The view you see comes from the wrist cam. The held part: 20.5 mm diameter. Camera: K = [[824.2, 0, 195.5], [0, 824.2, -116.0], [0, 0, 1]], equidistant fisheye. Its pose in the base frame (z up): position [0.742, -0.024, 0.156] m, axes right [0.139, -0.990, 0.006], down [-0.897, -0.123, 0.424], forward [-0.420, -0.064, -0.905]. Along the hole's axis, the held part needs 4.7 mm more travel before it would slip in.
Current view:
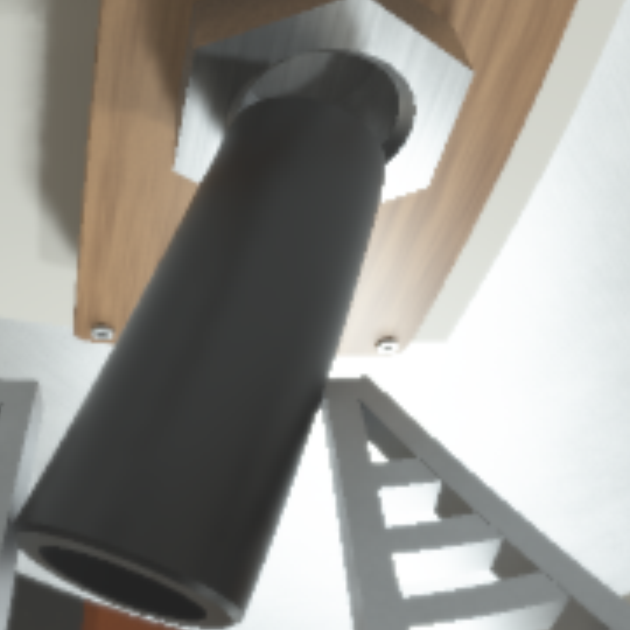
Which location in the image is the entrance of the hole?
[321, 125]
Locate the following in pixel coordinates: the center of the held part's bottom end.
[304, 160]
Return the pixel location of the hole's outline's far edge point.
[330, 180]
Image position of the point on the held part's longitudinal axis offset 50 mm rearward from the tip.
[146, 532]
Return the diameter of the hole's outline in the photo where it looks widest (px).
164 px
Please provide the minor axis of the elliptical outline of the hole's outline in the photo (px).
119 px
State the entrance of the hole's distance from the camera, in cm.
10.6 cm
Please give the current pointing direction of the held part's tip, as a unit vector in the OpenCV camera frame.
[0.35, -0.41, 0.84]
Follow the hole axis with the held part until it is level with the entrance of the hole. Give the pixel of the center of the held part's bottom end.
[300, 135]
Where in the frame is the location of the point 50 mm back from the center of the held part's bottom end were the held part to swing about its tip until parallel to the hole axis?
[361, 554]
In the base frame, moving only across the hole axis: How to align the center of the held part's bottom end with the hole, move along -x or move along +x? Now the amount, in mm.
+x, 1.9 mm
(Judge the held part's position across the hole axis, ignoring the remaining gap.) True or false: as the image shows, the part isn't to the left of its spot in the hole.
False
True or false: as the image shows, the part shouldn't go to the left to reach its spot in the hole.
True
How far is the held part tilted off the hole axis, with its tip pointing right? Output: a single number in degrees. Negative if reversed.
20
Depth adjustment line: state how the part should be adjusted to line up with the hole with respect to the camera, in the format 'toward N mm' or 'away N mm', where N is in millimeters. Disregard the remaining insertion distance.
toward 1.0 mm
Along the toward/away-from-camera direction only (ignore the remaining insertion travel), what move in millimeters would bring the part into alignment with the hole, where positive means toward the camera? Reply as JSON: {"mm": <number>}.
{"mm": 1.0}
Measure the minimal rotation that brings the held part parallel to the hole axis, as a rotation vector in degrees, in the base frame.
[20, 4, 0]
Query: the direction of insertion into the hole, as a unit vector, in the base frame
[0.00, 0.00, -1.00]
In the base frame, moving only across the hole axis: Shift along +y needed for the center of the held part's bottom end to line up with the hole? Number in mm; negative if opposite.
-2.3
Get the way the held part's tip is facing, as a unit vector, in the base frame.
[0.06, -0.35, -0.94]
